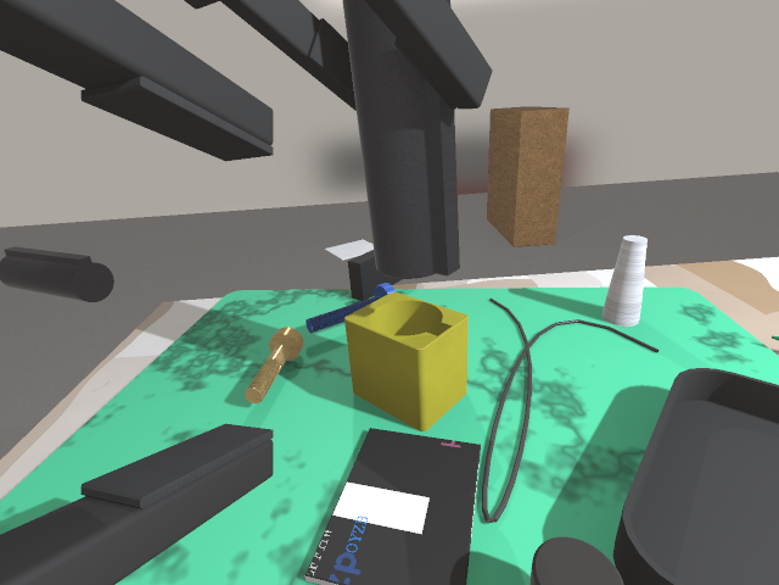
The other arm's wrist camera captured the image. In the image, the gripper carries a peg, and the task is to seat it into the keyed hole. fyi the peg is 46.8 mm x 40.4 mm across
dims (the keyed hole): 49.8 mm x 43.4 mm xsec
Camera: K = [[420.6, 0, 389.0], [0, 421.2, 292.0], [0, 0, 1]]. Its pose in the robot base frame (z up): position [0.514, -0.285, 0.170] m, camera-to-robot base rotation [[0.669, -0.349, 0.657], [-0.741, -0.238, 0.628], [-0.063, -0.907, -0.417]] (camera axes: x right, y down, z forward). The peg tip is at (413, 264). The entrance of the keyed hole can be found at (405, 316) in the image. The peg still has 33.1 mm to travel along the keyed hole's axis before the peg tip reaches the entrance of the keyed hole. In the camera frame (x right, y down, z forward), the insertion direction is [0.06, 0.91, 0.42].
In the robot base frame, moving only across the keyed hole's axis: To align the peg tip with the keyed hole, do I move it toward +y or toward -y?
+y

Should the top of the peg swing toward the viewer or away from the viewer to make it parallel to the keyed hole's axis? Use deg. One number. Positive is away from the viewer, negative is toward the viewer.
+0.4

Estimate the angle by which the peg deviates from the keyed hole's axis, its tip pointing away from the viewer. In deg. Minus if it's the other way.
+0.4

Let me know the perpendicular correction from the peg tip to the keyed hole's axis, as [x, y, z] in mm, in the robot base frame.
[-1.8, 6.1, 0.0]

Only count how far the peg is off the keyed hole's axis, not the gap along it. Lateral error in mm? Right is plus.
5.8 mm

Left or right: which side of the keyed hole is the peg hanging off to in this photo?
right

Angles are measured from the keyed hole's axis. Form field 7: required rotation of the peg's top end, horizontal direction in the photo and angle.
Right, 2.3°

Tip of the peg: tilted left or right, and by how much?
Right by 2.3°

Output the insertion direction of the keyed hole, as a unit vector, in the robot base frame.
[0.00, 0.00, -1.00]

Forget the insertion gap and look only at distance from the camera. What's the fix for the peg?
Move it away from the camera.

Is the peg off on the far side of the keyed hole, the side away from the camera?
No
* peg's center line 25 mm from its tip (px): (409, 219)
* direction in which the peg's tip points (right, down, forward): [0.10, 0.90, 0.42]
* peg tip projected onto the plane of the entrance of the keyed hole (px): (415, 318)
